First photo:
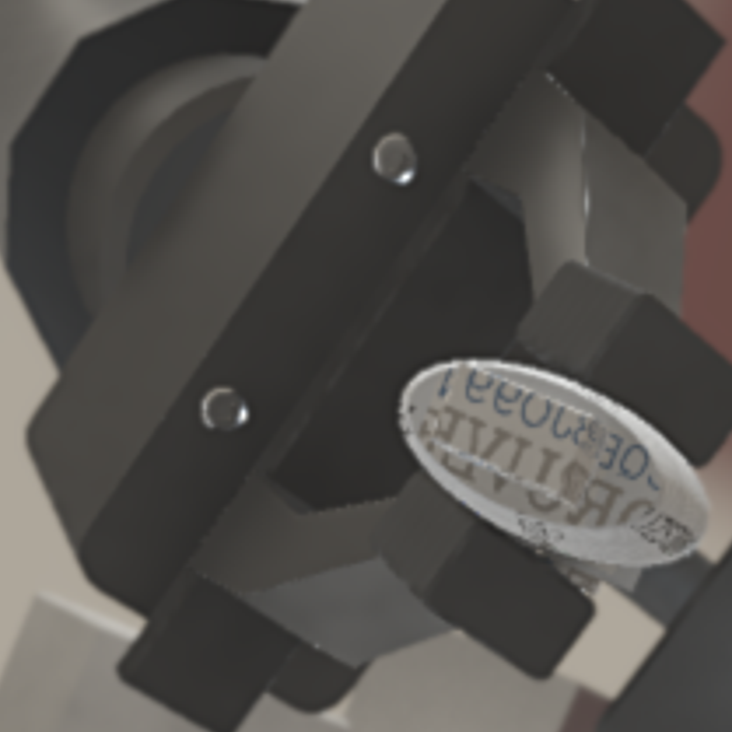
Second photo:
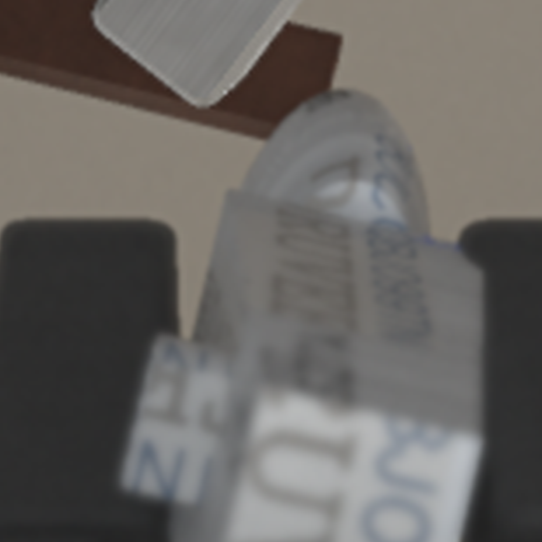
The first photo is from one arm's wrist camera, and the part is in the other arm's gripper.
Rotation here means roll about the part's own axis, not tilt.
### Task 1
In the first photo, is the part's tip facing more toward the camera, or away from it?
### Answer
toward
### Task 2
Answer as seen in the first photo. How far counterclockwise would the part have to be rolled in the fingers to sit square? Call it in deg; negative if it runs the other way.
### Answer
-13.4
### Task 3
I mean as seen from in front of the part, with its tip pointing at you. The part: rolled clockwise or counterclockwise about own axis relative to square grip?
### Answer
counterclockwise
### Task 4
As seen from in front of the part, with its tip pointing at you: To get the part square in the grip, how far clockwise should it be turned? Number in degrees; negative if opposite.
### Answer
+13.4
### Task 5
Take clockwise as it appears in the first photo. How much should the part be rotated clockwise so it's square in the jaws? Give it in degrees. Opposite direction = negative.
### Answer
+13.4
